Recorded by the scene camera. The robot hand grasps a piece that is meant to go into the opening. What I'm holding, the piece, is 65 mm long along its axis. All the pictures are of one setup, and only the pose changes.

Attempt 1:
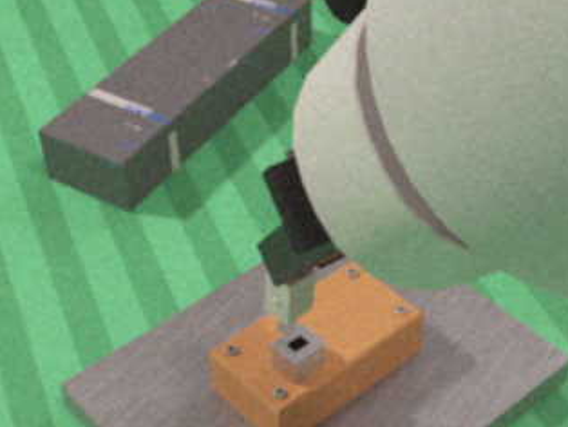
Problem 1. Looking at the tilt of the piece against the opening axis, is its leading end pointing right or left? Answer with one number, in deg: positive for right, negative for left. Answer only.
-4

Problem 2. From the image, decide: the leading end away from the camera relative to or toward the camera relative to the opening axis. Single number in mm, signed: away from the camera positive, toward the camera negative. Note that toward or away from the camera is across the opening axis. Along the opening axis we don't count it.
-3.8
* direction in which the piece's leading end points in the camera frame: [-0.07, 0.74, 0.67]

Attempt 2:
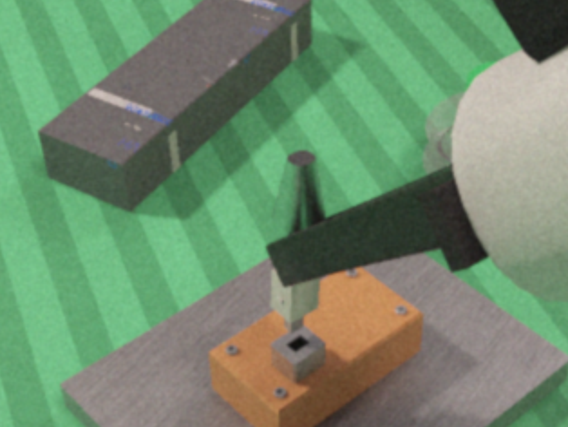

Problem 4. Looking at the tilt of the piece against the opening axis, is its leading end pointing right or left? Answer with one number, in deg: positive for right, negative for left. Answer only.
-3

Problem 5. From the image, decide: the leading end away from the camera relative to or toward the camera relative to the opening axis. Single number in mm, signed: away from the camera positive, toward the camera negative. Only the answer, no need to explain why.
2.5
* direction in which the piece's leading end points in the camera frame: [-0.04, 0.73, 0.68]

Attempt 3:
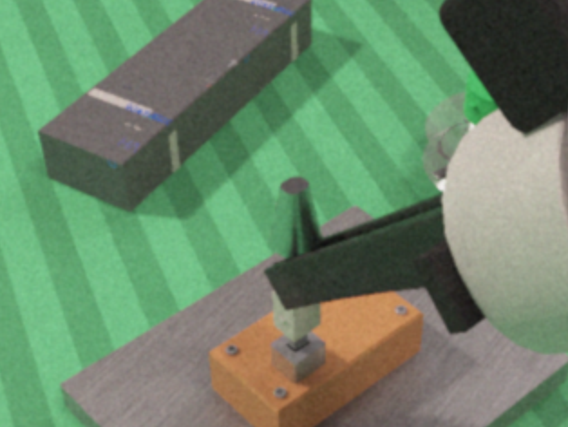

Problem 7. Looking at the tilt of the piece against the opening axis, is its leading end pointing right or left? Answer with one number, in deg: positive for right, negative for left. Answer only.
0

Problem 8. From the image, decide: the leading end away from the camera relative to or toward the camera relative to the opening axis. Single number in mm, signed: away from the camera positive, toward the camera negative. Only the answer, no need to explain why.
0.0
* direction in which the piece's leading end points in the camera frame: [0.01, 0.69, 0.72]
